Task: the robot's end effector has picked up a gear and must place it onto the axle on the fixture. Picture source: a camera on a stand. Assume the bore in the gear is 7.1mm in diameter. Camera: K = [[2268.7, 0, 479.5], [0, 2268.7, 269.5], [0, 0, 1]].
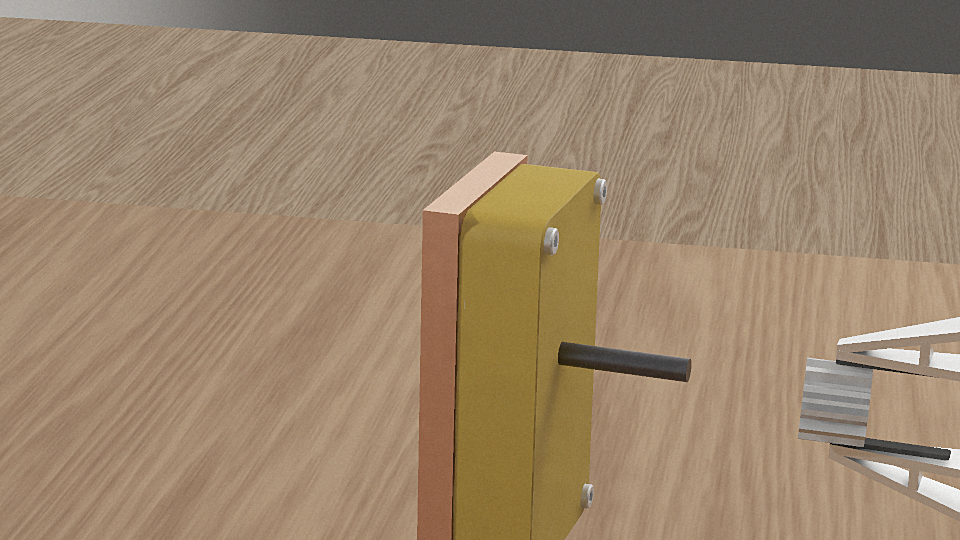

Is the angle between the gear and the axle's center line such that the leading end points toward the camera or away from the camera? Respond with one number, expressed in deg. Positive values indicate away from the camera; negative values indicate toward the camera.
-8

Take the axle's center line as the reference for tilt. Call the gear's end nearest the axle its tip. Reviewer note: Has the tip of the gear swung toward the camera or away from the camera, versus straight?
The tip has swung 8° toward the camera.

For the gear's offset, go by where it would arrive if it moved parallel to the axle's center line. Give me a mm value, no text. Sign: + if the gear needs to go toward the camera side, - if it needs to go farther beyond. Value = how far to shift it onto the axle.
4

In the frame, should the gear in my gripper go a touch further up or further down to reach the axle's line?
up

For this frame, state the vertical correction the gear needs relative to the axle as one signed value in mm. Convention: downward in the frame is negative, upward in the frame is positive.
+3 mm

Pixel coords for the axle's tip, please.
[688, 370]

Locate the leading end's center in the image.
[802, 398]

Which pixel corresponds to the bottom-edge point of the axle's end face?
[687, 382]

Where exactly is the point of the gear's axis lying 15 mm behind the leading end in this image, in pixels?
[861, 405]

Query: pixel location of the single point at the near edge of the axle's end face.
[686, 370]

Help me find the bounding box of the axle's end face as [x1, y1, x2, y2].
[686, 358, 691, 382]

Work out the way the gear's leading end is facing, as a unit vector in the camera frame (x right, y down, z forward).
[-0.98, -0.12, 0.15]

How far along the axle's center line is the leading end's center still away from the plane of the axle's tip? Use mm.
29 mm

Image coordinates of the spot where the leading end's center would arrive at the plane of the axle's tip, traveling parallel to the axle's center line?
[690, 382]
